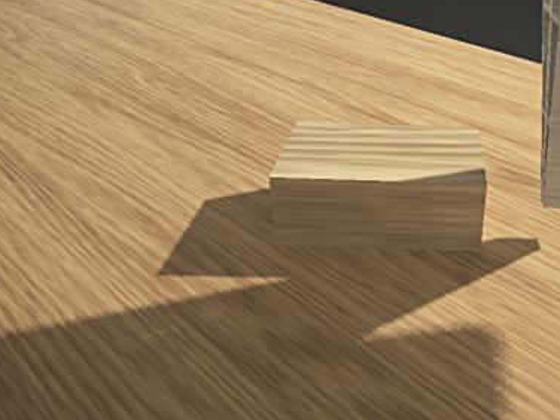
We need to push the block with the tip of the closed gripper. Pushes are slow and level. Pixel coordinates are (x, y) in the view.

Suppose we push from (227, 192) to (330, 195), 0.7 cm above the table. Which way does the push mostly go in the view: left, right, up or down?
right

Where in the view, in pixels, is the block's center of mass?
(384, 182)

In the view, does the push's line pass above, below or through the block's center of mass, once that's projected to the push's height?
Through it

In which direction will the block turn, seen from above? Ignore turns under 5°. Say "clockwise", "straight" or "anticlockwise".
straight
